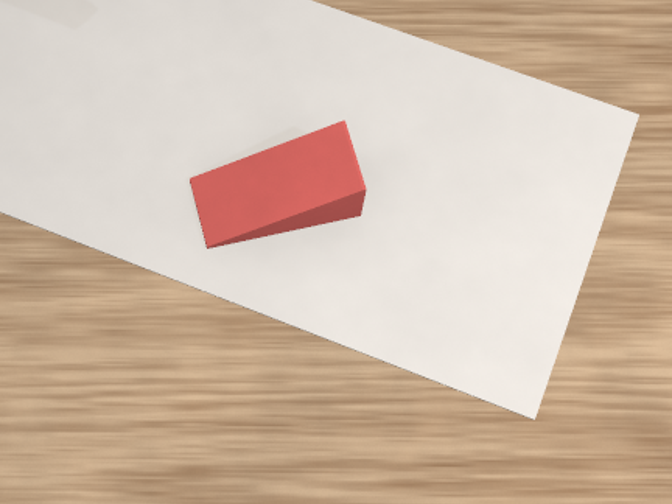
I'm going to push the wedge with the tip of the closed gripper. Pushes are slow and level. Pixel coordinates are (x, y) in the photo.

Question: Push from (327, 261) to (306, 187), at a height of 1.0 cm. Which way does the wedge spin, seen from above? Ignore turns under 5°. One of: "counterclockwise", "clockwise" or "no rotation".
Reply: counterclockwise
